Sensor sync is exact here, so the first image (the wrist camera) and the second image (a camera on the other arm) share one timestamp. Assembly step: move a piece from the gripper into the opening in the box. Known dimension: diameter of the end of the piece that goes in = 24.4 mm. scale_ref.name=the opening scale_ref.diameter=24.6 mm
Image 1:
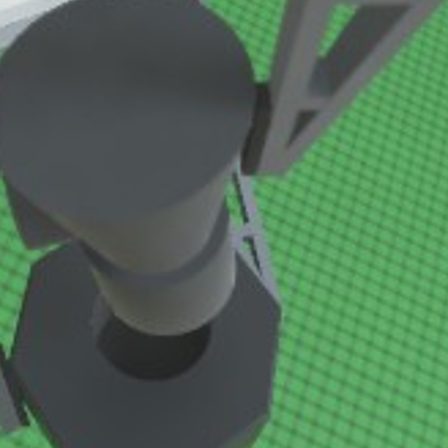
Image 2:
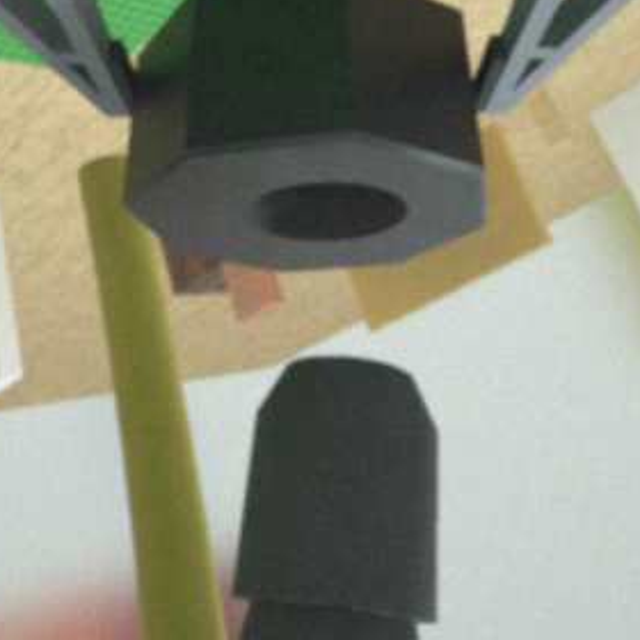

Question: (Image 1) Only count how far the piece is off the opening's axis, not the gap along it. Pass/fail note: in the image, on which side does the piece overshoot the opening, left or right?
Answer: Right
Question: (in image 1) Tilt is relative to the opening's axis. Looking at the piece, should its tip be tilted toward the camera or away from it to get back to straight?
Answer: away
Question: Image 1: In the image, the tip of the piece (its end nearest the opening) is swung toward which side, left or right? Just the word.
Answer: right
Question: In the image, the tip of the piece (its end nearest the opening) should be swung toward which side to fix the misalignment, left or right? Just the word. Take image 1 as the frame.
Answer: left
